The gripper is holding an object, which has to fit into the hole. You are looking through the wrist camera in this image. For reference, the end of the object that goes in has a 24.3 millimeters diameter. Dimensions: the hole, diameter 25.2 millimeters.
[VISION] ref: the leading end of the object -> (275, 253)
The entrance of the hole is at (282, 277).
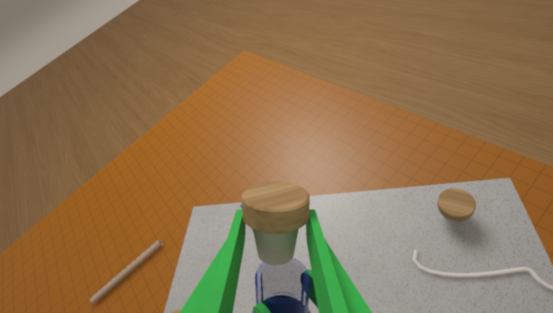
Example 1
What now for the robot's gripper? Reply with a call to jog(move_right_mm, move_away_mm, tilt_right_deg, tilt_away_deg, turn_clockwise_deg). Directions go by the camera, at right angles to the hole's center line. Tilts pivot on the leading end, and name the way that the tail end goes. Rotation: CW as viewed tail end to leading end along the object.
jog(3.9, 1.0, 0, -11, 0)
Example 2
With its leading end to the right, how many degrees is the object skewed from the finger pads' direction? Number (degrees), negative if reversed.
0.0
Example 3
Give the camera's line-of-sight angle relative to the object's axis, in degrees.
53.9°
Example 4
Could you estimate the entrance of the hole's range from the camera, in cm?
17.5 cm
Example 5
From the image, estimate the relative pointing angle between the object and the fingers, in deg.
90.0°
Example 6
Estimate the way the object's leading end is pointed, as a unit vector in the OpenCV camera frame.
[0.00, 0.96, 0.27]
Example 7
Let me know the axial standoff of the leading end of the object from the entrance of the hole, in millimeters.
19.7 mm
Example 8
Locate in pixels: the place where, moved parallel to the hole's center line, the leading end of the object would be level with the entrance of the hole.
(275, 278)
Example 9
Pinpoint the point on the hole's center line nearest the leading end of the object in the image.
(283, 251)
